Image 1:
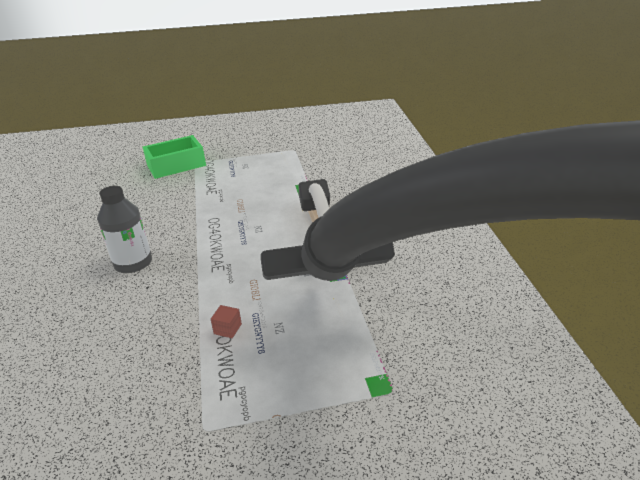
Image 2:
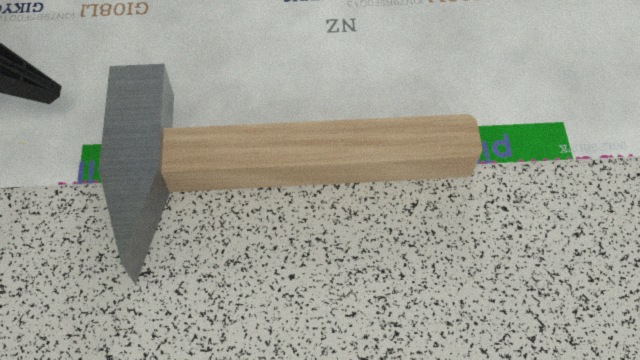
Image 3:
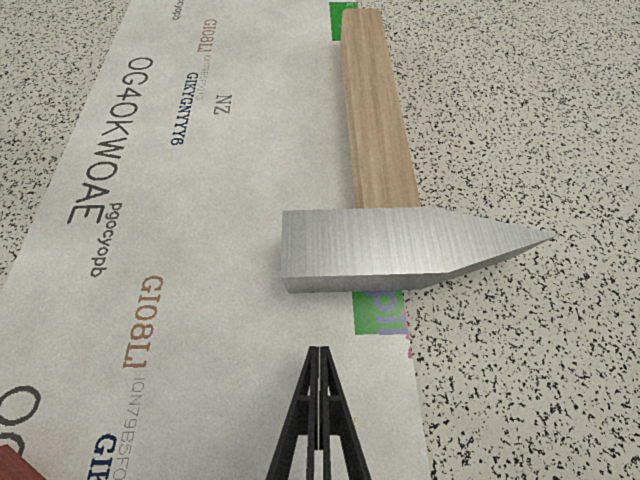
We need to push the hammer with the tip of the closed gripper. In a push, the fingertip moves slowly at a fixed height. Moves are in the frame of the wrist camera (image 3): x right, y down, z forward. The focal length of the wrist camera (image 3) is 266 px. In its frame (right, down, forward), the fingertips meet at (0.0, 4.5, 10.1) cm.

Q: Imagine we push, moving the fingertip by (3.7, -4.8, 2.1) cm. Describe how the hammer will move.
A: It slides along with almost no turn.
